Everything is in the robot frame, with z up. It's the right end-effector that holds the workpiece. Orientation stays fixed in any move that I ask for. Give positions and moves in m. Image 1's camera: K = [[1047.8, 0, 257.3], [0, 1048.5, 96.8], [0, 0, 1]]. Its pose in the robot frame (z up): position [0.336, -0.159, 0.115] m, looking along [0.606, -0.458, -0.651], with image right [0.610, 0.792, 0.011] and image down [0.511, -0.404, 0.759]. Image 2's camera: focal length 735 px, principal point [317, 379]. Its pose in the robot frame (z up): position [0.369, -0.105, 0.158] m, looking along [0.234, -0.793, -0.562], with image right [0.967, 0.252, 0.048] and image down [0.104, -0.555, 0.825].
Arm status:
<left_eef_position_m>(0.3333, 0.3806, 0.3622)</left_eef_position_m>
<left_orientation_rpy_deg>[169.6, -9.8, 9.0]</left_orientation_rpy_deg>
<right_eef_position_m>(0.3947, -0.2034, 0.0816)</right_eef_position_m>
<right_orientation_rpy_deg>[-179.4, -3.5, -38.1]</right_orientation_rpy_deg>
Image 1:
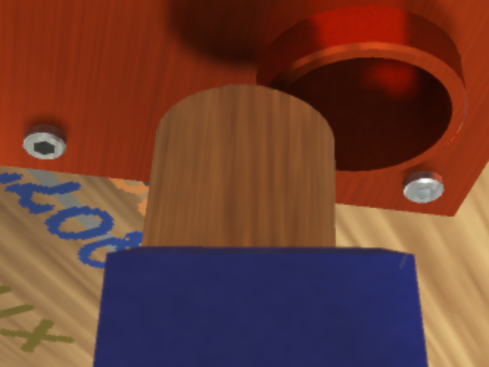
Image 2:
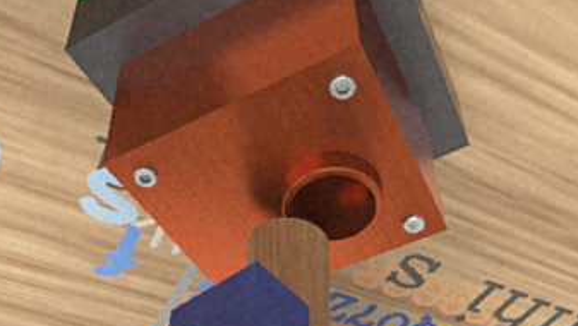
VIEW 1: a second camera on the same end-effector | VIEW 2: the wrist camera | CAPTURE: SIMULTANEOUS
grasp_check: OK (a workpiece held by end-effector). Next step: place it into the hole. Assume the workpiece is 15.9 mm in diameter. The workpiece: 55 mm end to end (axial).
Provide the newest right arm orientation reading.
[-179.4, -3.5, -38.1]
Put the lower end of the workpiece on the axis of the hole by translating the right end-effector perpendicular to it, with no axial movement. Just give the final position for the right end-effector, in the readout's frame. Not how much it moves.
(0.4015, -0.1953, 0.0816)
